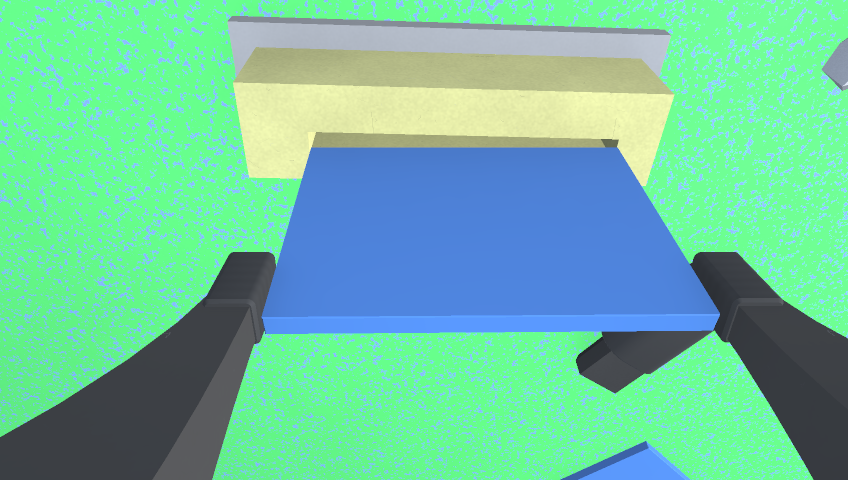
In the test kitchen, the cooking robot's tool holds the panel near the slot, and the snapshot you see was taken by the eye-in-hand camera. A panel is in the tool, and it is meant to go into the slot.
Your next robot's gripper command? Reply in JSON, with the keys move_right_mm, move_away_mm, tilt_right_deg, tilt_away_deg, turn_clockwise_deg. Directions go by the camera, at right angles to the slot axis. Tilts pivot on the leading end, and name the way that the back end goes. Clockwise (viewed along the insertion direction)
{"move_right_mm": 0.1, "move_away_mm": -0.5, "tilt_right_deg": 0, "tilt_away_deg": 0, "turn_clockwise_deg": 2}
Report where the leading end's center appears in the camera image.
[464, 154]
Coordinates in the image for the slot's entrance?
[463, 146]
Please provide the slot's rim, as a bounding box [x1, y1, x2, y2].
[307, 131, 619, 160]
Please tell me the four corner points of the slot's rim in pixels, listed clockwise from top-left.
[307, 131], [619, 139], [613, 160], [309, 153]
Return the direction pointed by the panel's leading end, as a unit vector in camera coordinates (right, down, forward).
[-0.02, -0.60, 0.80]
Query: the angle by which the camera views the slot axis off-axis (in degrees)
28°
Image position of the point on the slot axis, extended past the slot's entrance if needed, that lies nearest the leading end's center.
[464, 152]
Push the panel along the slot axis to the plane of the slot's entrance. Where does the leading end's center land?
[463, 148]
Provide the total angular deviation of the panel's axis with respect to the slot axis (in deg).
0°
